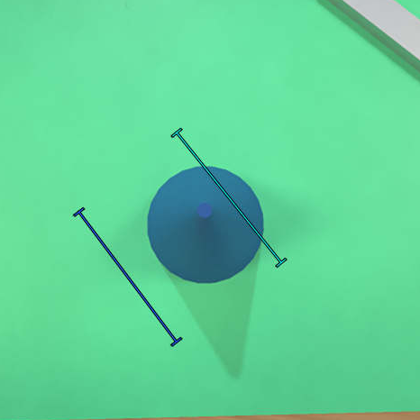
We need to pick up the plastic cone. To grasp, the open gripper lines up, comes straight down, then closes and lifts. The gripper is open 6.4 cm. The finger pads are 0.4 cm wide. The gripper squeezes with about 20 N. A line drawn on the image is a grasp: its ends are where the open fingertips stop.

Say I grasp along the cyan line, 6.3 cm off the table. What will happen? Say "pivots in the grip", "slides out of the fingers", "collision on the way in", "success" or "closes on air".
closes on air
